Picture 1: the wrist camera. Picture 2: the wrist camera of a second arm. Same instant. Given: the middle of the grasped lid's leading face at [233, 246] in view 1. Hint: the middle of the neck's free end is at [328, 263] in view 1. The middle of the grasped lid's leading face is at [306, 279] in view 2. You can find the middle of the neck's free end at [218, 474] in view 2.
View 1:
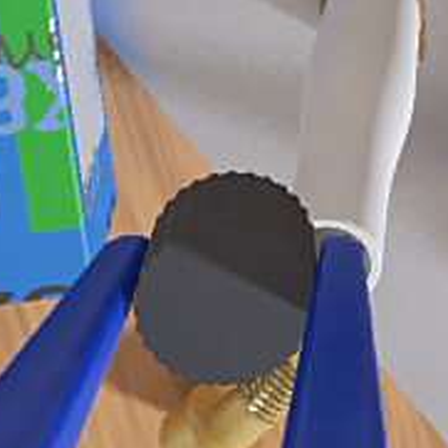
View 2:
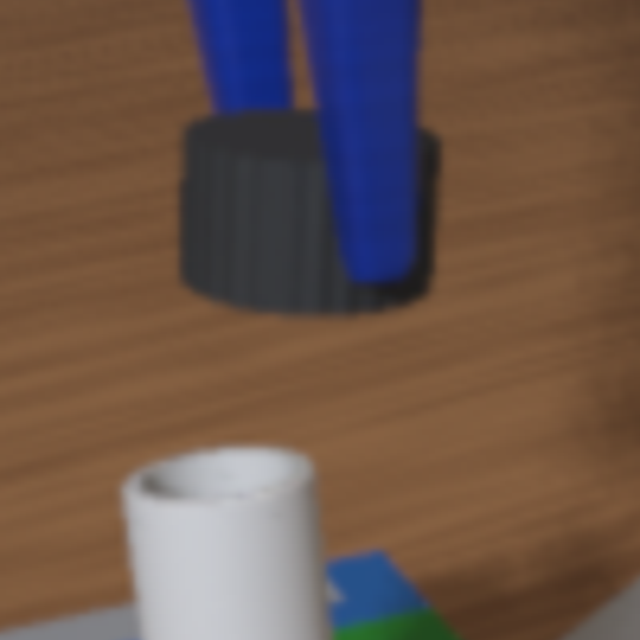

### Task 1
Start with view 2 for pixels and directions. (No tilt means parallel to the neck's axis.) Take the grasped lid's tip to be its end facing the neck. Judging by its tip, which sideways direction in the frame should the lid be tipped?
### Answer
Right

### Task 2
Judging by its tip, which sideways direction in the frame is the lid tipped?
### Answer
Left

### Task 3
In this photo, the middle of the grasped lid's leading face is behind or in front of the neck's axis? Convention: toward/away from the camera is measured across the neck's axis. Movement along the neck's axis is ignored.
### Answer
behind

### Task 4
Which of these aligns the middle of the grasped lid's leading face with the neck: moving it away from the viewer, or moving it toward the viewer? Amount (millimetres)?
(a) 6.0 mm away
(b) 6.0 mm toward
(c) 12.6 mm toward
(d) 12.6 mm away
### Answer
c

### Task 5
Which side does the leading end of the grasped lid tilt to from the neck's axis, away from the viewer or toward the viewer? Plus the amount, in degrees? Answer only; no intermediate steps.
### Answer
6° away

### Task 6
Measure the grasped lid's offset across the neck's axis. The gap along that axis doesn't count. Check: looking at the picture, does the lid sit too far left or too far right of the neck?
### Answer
Too far right
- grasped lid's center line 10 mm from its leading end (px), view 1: [226, 297]
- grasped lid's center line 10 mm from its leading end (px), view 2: [311, 154]
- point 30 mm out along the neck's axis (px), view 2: [170, 65]
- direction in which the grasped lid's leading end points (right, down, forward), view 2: [-0.04, 0.94, 0.33]
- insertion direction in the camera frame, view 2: [0.10, 0.97, 0.24]
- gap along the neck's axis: 11.4 mm
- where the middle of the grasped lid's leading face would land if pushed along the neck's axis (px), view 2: [320, 419]
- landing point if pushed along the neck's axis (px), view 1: [251, 189]

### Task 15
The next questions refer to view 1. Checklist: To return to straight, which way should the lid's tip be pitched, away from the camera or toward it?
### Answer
The tip should be pitched 8° toward the camera.

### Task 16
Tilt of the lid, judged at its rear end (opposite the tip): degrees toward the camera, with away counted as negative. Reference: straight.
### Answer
8°
